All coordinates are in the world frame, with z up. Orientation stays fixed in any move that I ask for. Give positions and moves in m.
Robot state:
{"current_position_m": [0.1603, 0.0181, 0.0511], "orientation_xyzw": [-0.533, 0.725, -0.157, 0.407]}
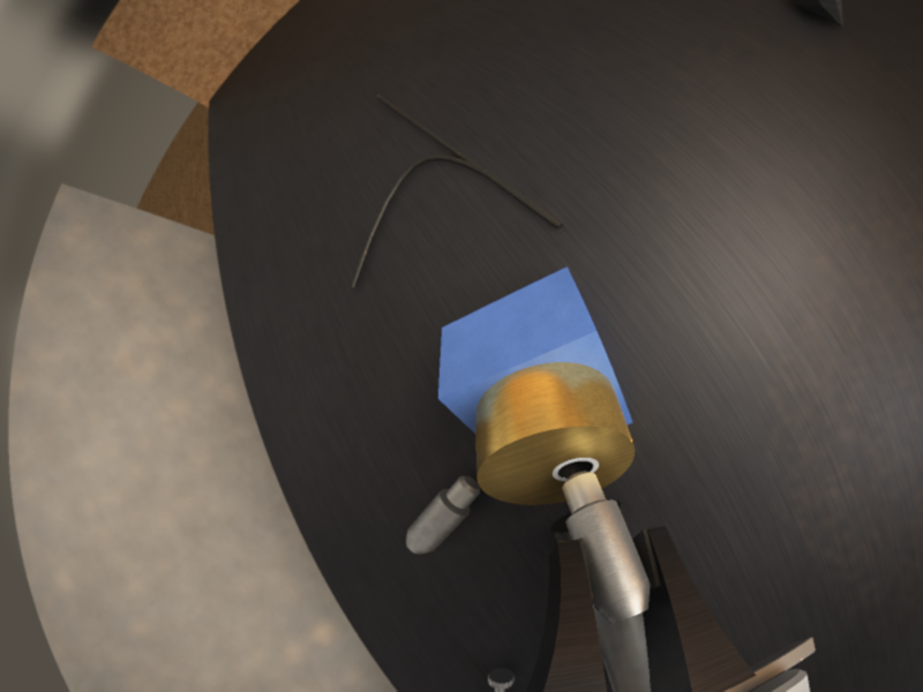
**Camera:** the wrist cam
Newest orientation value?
[-0.533, 0.725, -0.157, 0.407]
